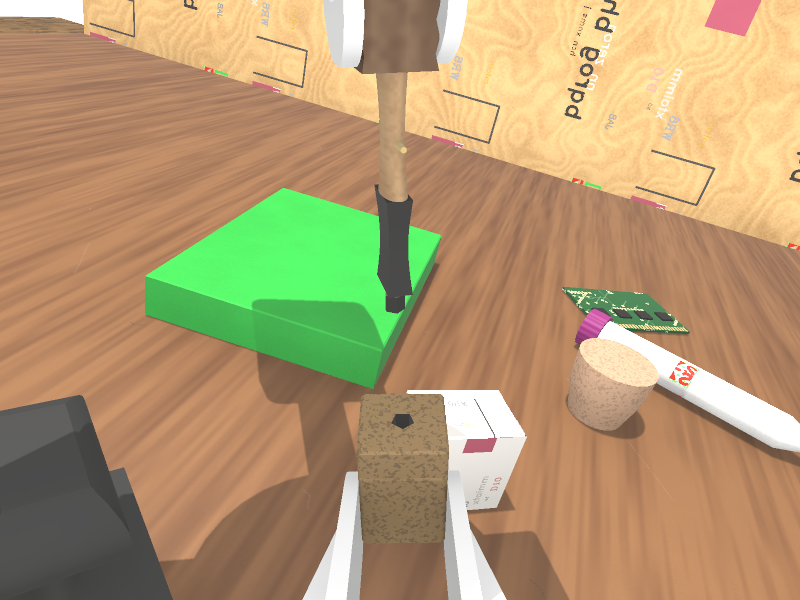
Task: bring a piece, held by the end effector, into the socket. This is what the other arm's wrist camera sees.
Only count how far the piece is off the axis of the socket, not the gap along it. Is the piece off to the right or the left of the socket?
It's off to the left.
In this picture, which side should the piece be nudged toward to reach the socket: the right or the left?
It should be nudged toward the right.
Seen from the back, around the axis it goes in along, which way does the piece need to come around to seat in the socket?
Clockwise
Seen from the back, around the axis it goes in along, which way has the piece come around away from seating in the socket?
Counterclockwise
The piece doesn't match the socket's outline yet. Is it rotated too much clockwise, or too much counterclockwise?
It's rotated too much counterclockwise.
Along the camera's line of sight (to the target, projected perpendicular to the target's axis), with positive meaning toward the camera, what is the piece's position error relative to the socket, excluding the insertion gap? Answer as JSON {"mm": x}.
{"mm": -9.8}
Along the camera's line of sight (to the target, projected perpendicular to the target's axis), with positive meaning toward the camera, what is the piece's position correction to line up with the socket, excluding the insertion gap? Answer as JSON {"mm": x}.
{"mm": 9.8}
